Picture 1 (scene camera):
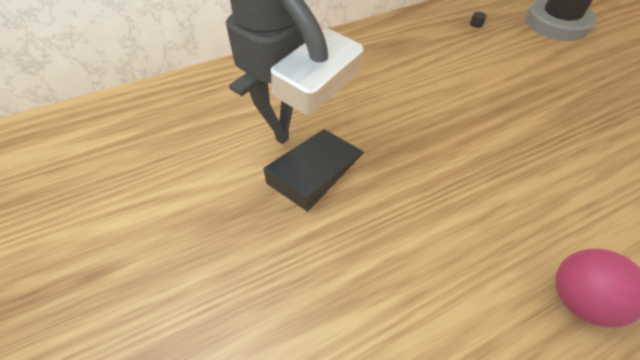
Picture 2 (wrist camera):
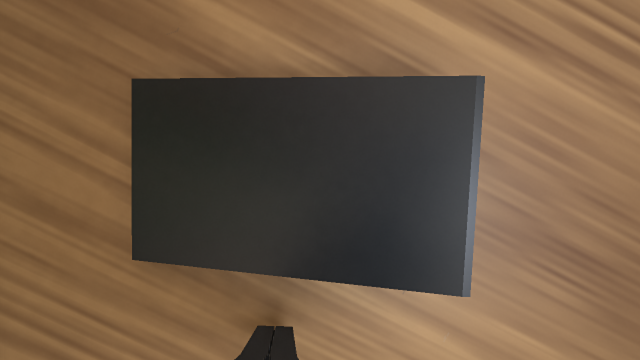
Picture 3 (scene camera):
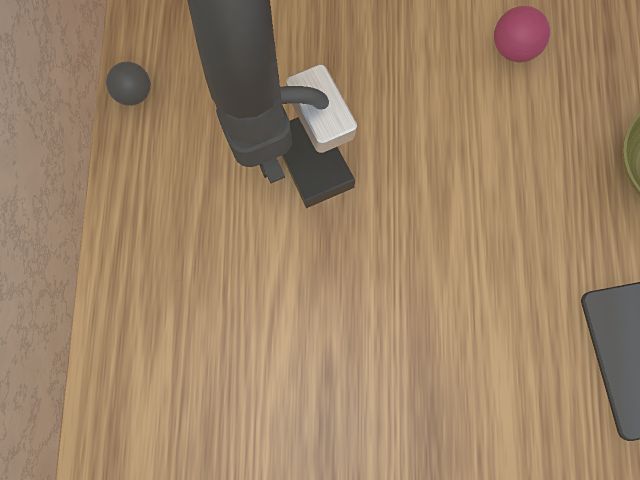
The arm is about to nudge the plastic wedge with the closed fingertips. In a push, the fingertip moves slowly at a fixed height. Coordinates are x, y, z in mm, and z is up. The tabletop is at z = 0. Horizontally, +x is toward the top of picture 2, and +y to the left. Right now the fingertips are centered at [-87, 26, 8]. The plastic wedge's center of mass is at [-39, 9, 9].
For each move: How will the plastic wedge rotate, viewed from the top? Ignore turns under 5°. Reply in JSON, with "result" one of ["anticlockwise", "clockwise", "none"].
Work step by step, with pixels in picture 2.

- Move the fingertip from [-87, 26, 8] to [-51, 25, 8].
Center of mass: [331, 179]
Path: [274, 340] to [277, 219]
Looking along the push, its line passes 15 mm left of the center of mass.
Pushing on the left turns it clockwise.
Answer: {"result": "clockwise"}
